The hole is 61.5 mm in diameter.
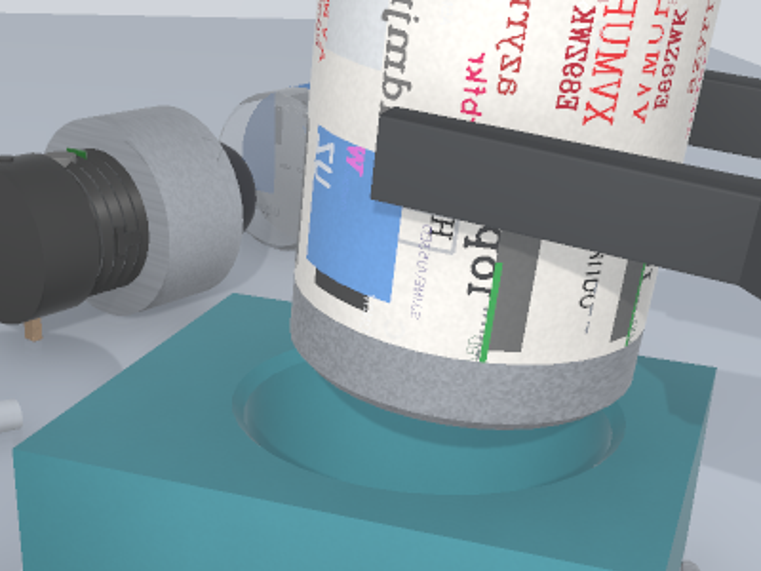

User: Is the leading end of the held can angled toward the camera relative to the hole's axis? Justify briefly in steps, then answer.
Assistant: Leading end at [459, 354]
50 mm back along its center line: [510, 31]
If it were straight, that would be at [485, 26]
The difference has a component of 2.2 px toward the camera
At about 0.93 px/mm, that's 2.2 / 0.93 = 2.4 mm
Its rear end leans asin(2.4 / 50) = 3° that way, so its leading end points away from the camera
Final answer: no
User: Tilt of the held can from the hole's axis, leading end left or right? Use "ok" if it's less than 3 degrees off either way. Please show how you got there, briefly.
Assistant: Leading end at [459, 354]
50 mm back along its center line: [510, 31]
If it were straight, that would be at [485, 26]
The difference has a component of 25.0 px right
At about 7.09 px/mm, that's 25.0 / 7.09 = 3.5 mm
Its rear end leans asin(3.5 / 50) = 4° that way, so its leading end points left
Final answer: left
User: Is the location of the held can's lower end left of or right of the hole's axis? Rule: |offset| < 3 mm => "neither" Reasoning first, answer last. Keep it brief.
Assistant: Leading end at [459, 354], hole at [428, 403]
Gap along the axis ≈ 11.0 mm
Pushed straight in, it lands at [454, 417]
Its miss has a component of 27.4 px right
Scale that way ≈ 6.05 px/mm
Offset = 27.4 / 6.05 = 4.5 mm
Final answer: right
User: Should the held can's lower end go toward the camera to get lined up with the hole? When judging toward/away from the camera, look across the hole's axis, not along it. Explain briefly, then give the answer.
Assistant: Leading end at [459, 354], hole at [428, 403]
Gap along the axis ≈ 11.0 mm
Pushed straight in, it lands at [454, 417]
Its miss has a component of 11.9 px toward the camera
Scale that way ≈ 2.44 px/mm
Offset = 11.9 / 2.44 = 4.9 mm
Final answer: no
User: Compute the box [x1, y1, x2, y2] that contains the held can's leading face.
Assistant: [301, 293, 617, 429]
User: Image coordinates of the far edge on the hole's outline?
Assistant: [434, 339]
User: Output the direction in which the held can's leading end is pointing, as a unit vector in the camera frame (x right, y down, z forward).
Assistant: [-0.11, 0.87, 0.48]
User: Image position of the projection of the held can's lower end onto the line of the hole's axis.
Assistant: [432, 341]
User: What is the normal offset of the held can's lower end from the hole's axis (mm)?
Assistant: 6.7
